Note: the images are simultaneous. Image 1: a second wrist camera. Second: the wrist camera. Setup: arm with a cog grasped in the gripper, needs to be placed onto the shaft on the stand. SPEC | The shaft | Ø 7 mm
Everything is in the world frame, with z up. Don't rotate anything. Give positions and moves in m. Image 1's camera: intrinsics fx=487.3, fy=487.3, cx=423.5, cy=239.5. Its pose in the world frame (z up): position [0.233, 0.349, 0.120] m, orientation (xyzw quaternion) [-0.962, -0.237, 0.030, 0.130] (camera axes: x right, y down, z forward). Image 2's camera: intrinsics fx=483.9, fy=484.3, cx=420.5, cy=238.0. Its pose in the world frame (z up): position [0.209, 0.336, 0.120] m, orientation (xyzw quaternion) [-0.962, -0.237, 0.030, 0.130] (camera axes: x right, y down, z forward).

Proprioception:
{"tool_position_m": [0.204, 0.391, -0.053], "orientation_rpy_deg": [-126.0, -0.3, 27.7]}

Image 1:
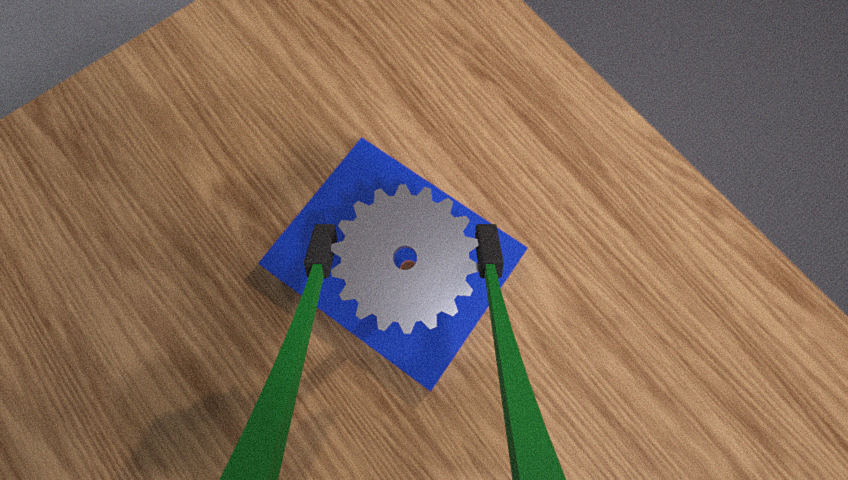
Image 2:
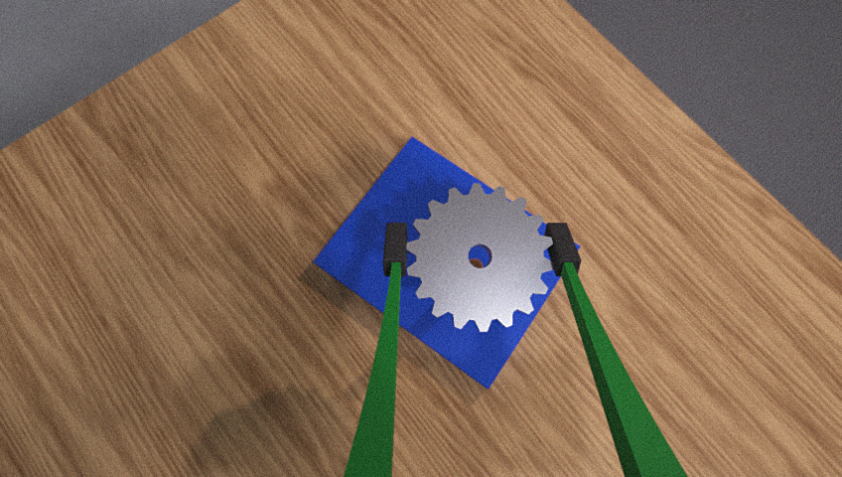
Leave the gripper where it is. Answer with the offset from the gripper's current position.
[0.000, 0.000, 0.000]
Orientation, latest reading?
[-126.0, -0.3, 27.7]
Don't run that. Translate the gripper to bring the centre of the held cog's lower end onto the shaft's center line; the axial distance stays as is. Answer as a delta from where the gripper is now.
[0.001, 0.000, 0.000]
